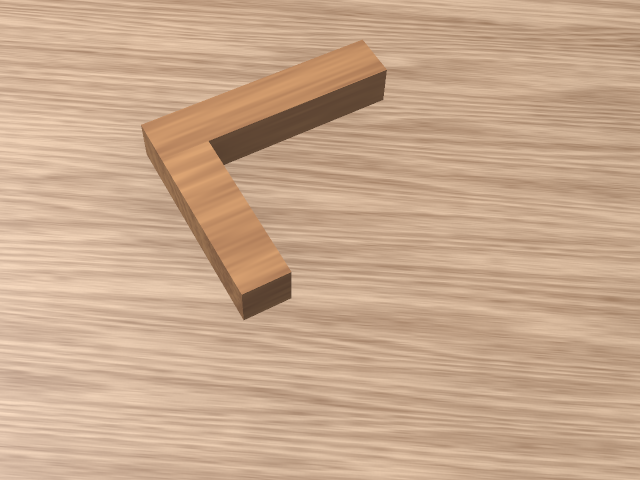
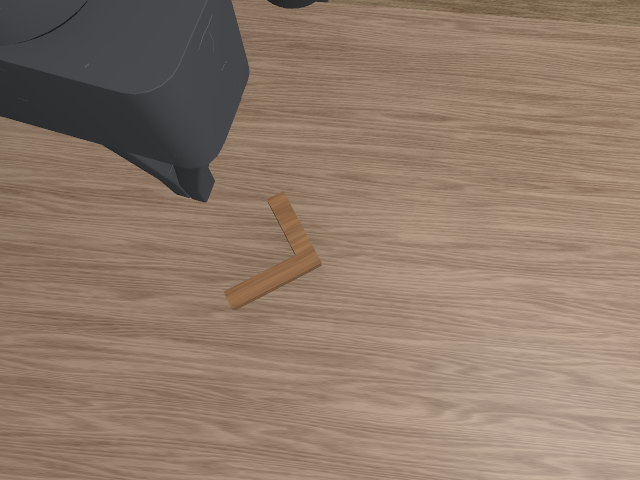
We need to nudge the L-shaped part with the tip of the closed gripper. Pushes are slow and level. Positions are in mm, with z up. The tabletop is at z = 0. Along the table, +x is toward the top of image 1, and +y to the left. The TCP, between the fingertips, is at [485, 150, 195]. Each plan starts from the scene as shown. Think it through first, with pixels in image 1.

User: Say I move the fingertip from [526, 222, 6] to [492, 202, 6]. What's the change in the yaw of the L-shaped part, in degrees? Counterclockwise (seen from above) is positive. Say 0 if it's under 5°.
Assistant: Center of mass: [251, 156]
Path: [155, 86] to [197, 153]
Looking along the push, its line passes 17 mm right of the center of mass.
Pushing on the right turns it counterclockwise.
Answer: 20

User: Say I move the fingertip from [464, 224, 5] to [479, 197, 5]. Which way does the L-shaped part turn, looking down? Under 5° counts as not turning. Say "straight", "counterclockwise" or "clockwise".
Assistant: Center of mass: [251, 156]
Path: [134, 211] to [209, 180]
The line of the push goes through the center of mass.
That leaves almost no lever to turn it.
Answer: straight

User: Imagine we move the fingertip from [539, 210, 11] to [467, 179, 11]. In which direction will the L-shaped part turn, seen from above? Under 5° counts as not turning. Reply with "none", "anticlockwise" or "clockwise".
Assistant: Center of mass: [251, 156]
Path: [184, 53] to [253, 195]
Looking along the push, its line passes 7 mm right of the center of mass.
Pushing on the right turns it counterclockwise.
Answer: anticlockwise

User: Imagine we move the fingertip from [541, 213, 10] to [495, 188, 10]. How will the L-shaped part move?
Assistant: Center of mass: [251, 156]
Path: [178, 53] to [234, 139]
Looking along the push, its line passes 2 mm right of the center of mass.
That leaves almost no lever to turn it.
Answer: It slides along with almost no turn.
